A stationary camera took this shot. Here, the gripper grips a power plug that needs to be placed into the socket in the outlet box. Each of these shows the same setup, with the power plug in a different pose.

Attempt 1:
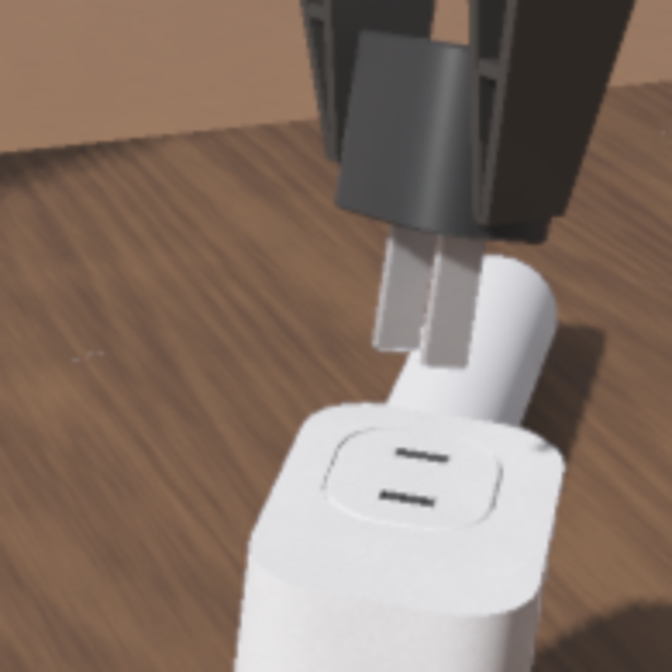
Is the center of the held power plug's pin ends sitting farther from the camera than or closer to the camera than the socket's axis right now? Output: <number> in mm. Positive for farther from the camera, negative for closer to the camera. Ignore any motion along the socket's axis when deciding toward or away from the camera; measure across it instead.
0.2
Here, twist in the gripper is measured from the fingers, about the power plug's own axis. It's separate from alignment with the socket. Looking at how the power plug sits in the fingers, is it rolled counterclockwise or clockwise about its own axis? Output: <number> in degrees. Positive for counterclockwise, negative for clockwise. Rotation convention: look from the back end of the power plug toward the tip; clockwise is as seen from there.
-7
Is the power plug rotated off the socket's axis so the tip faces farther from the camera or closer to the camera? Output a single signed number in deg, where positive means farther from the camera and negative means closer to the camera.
-16
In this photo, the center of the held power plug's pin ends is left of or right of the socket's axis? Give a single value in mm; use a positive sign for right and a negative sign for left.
-1.6
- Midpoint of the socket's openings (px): [414, 476]

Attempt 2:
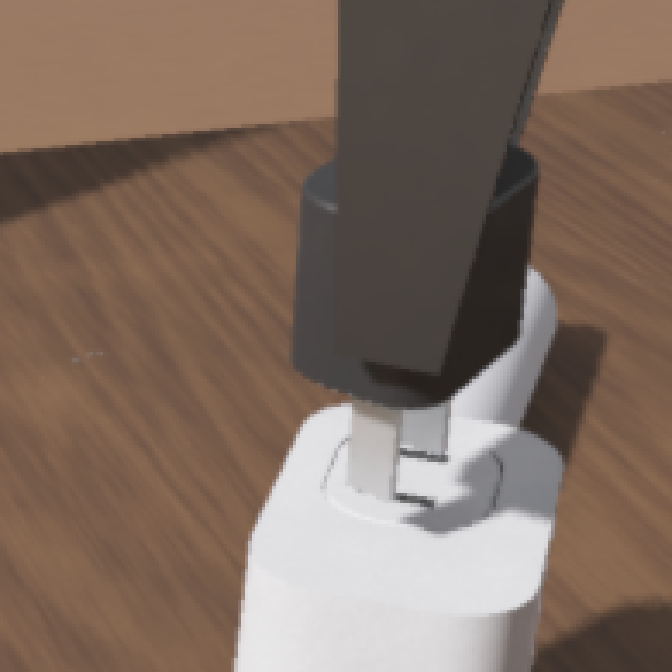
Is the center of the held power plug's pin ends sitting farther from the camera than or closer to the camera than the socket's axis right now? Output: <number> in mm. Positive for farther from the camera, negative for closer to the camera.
-15.1
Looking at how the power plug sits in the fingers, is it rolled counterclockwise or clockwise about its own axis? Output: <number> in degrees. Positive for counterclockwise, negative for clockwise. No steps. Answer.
-21
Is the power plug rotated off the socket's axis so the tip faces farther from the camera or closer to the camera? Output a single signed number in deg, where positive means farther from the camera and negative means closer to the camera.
5
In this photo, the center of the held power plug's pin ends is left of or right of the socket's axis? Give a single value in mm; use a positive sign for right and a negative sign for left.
-2.4
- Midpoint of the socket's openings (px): [414, 476]

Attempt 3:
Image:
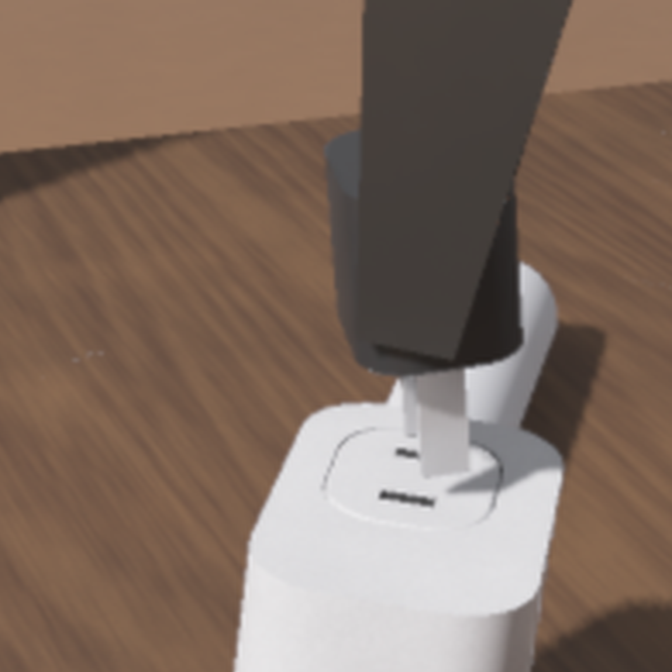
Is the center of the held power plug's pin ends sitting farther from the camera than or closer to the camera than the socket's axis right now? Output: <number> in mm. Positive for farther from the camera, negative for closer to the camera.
-0.2
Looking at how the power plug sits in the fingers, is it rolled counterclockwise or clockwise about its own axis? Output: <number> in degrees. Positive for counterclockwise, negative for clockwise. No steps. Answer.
19
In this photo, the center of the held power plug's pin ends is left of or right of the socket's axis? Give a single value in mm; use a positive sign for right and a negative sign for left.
2.4
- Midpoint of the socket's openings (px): [414, 476]
